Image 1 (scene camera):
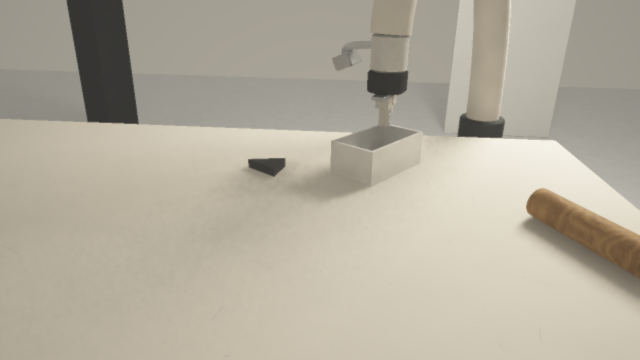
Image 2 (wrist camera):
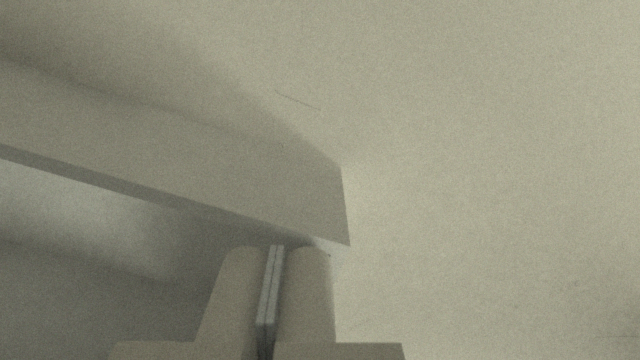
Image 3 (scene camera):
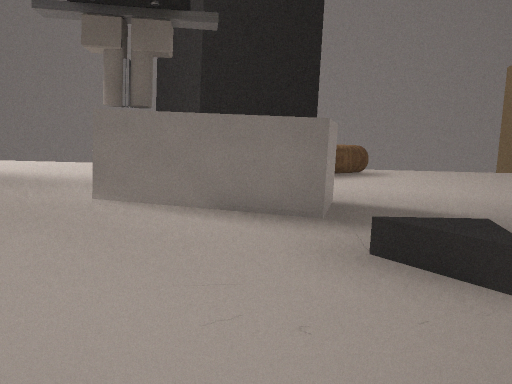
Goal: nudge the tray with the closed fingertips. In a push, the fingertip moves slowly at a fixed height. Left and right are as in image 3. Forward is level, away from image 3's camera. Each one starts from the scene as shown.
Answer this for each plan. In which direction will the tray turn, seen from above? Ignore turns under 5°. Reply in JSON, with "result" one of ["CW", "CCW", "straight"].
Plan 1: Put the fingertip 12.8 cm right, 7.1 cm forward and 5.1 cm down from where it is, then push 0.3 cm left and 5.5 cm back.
{"result": "CW"}
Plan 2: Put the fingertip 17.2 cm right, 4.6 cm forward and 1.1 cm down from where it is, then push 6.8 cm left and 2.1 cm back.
{"result": "straight"}
